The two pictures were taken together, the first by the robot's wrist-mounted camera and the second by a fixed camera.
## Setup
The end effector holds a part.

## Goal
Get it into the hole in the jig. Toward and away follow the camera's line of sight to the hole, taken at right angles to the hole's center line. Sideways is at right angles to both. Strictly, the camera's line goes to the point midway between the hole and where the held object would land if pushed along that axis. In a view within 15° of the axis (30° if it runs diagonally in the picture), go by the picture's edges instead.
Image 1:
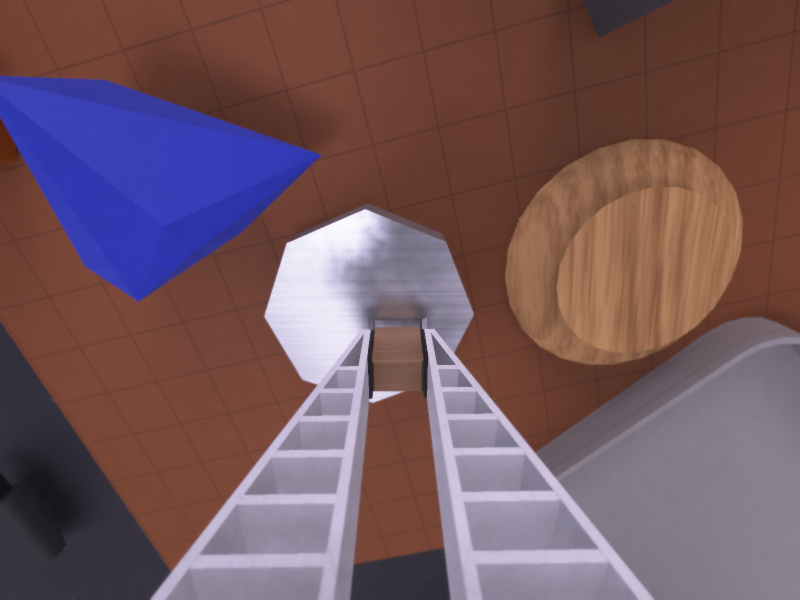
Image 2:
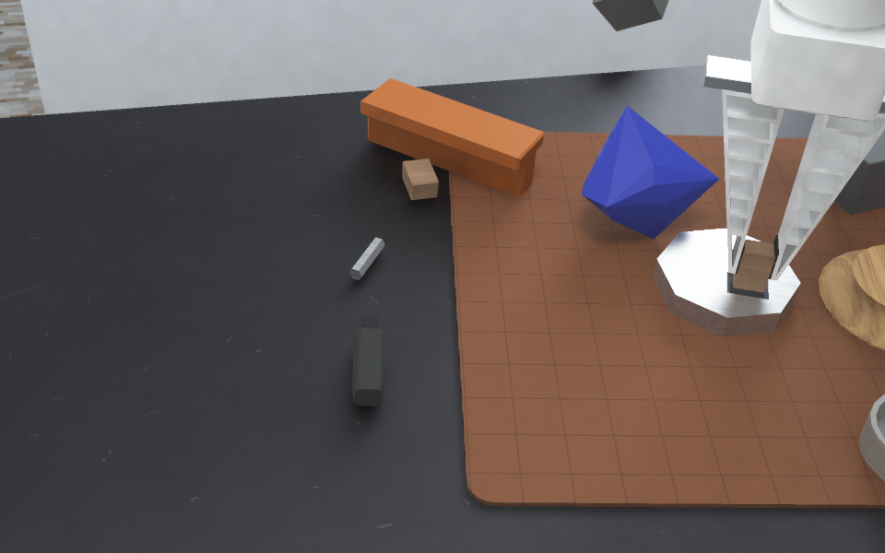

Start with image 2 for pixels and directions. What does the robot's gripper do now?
It's lined up and straight, so push it straight in.
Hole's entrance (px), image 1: [397, 338]
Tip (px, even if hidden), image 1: [397, 340]
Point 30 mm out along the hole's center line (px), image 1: [398, 386]
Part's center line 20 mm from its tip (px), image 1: [397, 370]
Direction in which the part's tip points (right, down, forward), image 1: [-0.01, -0.37, 0.93]
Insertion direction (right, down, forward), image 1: [-0.01, -0.37, 0.93]
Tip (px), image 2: [748, 283]
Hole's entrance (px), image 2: [747, 285]
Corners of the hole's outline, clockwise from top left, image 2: [730, 274], [764, 280], [765, 296], [730, 290]
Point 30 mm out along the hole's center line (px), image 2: [761, 239]
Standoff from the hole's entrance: 1.2 mm
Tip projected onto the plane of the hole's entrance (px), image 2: [747, 285]
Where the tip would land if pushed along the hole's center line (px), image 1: [397, 338]
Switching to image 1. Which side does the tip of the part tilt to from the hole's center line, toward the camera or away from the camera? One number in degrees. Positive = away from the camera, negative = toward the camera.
0.0
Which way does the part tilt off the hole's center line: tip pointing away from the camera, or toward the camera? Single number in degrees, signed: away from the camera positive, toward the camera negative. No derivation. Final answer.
0.0
